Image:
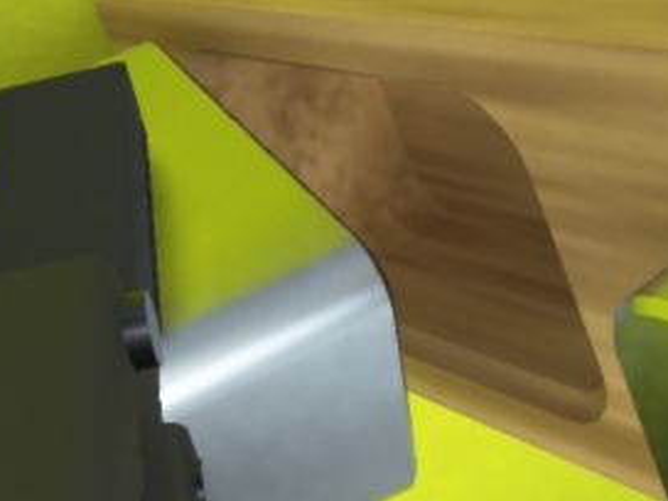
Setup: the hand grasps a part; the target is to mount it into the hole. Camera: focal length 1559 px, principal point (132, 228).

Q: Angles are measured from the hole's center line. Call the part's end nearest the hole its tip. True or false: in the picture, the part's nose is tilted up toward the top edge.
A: False
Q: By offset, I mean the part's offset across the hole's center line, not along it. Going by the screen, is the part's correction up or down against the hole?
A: The correction is down on the screen.
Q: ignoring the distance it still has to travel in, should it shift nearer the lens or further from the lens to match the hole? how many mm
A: nearer the lens, 6.2 mm
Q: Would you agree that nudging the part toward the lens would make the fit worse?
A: No
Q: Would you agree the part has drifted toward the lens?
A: No
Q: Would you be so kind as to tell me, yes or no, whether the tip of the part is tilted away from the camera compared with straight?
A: No
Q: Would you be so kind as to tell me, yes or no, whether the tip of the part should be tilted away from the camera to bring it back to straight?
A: Yes
